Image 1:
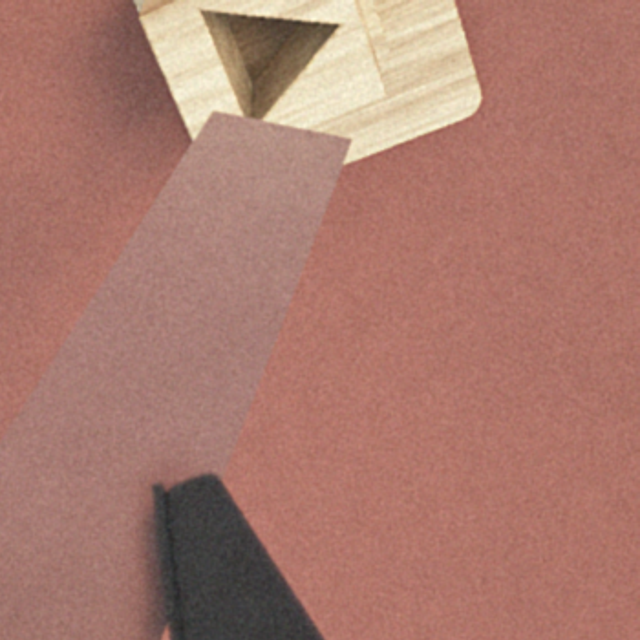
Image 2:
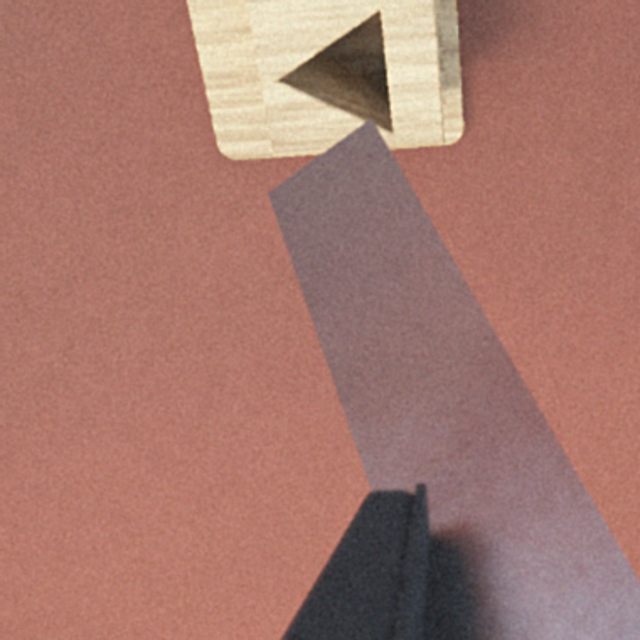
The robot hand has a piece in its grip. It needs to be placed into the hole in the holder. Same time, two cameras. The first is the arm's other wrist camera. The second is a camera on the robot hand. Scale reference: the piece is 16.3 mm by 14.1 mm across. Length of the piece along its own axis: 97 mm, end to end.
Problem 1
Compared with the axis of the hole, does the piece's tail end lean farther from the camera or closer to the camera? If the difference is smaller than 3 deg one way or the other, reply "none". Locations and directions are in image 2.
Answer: none
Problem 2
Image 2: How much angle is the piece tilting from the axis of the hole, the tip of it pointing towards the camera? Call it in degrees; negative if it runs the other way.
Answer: 2
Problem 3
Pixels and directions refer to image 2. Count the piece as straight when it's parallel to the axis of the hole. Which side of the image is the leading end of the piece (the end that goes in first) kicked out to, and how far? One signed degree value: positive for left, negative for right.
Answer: 12°
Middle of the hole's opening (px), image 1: (263, 58)
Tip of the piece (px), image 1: (274, 162)
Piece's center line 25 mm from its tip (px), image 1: (224, 264)
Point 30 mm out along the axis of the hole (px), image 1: (262, 134)
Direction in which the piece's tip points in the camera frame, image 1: [0.35, -0.59, 0.73]
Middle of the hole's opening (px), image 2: (351, 76)
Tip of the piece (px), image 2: (341, 182)
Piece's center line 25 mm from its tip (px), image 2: (387, 280)
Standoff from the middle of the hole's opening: 40.3 mm
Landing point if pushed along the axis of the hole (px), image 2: (341, 77)
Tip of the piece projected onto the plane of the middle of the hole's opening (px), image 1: (272, 54)
